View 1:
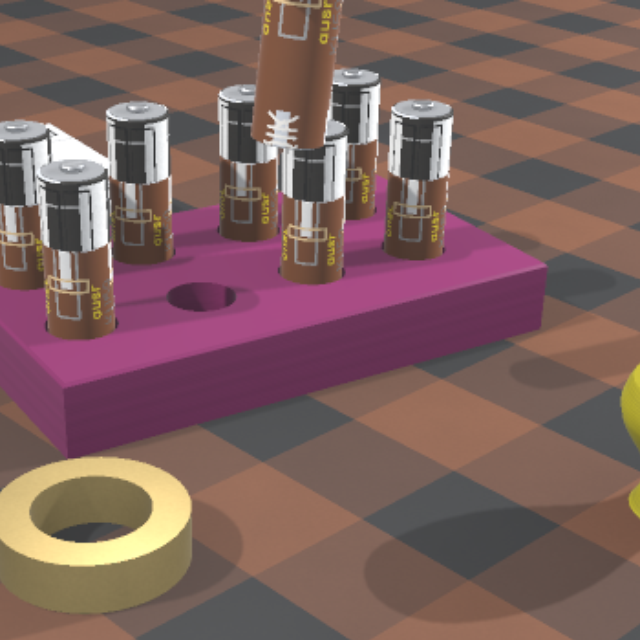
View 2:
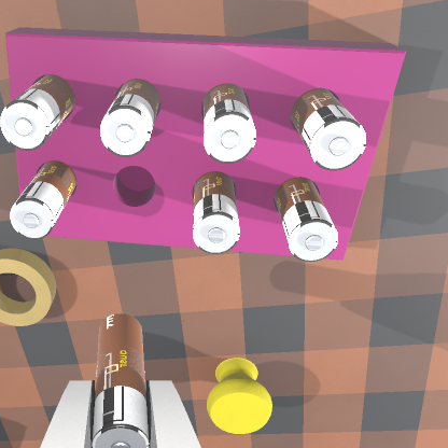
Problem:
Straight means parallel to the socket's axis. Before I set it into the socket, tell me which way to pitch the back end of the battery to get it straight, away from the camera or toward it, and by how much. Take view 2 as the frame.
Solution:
Away from the camera by 3°
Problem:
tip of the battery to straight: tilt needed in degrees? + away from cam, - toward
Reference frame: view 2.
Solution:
-3°
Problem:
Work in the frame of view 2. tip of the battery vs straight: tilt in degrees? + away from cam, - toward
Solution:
+3°
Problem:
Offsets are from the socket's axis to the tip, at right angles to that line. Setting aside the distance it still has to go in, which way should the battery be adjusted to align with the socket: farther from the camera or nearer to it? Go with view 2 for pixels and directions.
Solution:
Nearer
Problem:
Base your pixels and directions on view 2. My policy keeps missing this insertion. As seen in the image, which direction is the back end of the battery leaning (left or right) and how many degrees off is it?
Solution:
Right, 7 degrees
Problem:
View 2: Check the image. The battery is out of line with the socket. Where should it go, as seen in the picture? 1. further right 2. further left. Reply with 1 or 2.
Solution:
2
